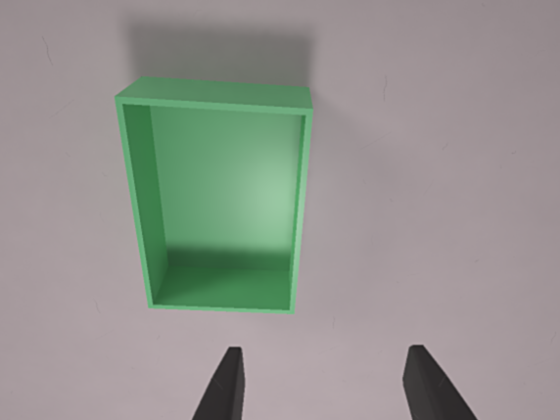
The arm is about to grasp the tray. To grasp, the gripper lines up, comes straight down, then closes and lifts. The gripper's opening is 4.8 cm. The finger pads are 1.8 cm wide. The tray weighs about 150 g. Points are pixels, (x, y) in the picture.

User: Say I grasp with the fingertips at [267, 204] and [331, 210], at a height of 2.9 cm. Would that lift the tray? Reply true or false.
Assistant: true
